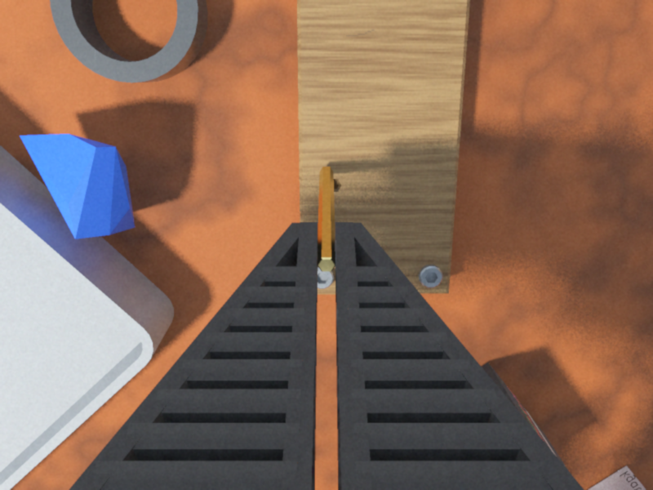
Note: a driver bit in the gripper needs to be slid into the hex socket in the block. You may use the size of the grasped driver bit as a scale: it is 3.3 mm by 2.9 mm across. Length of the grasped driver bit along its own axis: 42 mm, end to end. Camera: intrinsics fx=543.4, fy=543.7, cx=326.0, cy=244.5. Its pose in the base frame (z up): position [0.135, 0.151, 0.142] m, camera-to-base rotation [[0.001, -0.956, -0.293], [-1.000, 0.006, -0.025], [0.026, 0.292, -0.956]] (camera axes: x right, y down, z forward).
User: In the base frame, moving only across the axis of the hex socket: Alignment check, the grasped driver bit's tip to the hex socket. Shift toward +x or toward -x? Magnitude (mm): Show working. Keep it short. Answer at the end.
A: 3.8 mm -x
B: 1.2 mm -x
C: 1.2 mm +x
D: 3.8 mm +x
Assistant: Move to the right ≈ 1.9 mm, along [0.00, -1.00, 0.00]
Move toward the bottom of the picture ≈ 3.8 mm, along [-1.00, 0.00, 0.00]
x: 1.9 × 0.0 + 3.8 × -1.0 = -3.8 mm
Final answer: A

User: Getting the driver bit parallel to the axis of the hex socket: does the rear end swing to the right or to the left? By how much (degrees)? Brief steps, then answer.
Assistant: Leading end at (326, 171)
30 mm back along its center line: (326, 232)
If it were straight, that would be at (330, 198)
The difference has a component of 4.0 px to the left
At about 5.29 px/mm, that's 4.0 / 5.29 = 0.8 mm
Its rear end leans asin(0.8 / 30) = 2° that way, so its leading end points to the right
Final answer: 2° right

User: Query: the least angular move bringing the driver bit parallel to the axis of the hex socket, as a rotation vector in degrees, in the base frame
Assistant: [1, 13, 0]

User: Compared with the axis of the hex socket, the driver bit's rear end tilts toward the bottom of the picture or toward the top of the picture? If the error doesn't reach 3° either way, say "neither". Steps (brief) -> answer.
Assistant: Leading end at (326, 171)
30 mm back along its center line: (326, 232)
If it were straight, that would be at (330, 198)
The difference has a component of 35.1 px toward the bottom of the picture
At about 5.14 px/mm, that's 35.1 / 5.14 = 6.8 mm
Its rear end leans asin(6.8 / 30) = 13° that way, so its leading end points toward the top of the picture
Final answer: down

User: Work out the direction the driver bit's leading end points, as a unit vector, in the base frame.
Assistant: [0.23, -0.03, -0.97]

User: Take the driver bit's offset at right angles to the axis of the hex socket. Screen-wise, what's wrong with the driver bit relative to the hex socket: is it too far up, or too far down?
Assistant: It's too far up on the screen.

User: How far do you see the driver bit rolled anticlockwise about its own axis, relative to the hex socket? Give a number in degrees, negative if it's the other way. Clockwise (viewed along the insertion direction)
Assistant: 0

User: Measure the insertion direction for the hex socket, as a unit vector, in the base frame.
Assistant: [0.00, 0.00, -1.00]

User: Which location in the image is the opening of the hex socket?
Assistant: (333, 185)

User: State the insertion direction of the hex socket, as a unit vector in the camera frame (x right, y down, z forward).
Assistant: [-0.03, -0.29, 0.96]

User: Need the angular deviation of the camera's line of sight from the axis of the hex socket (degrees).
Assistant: 11

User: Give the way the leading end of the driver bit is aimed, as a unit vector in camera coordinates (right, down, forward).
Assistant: [0.00, -0.50, 0.86]

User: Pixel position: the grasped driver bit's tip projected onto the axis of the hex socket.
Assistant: (334, 187)

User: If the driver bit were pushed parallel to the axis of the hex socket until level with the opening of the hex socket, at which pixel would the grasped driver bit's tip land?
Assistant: (326, 170)

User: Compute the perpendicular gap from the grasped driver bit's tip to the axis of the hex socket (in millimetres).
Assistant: 4.2
